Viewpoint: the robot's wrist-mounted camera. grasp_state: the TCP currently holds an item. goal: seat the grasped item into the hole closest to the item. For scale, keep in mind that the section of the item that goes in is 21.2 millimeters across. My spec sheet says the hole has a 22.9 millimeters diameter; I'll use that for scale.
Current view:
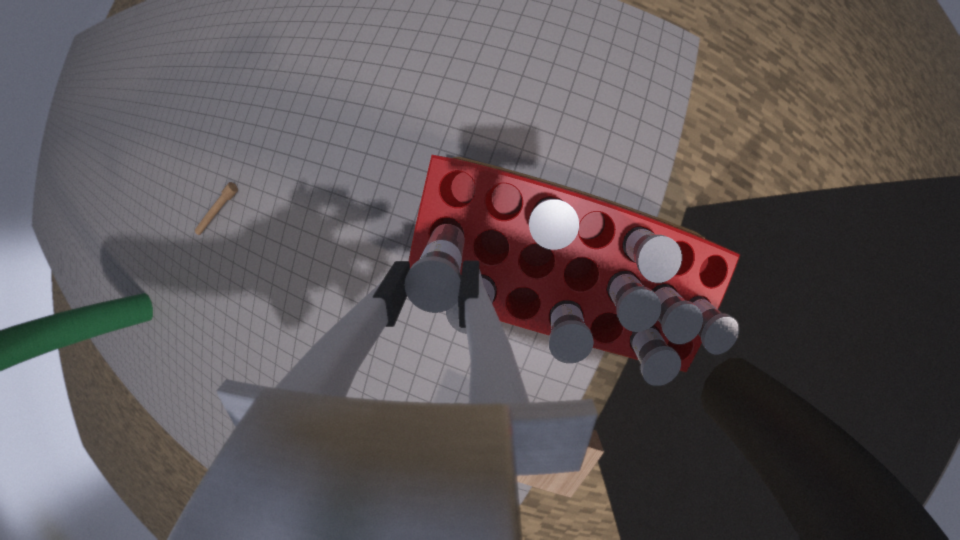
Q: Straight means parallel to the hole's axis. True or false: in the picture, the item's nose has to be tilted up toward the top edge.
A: False

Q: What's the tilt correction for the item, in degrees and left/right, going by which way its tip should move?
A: 9° right

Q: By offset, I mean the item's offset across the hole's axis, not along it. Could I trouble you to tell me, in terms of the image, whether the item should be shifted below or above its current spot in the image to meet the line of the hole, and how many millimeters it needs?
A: Above, 1.9 mm

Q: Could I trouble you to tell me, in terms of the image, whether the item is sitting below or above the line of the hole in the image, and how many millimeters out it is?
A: Below, 1.9 mm

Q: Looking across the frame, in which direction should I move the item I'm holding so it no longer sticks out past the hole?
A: To the left.
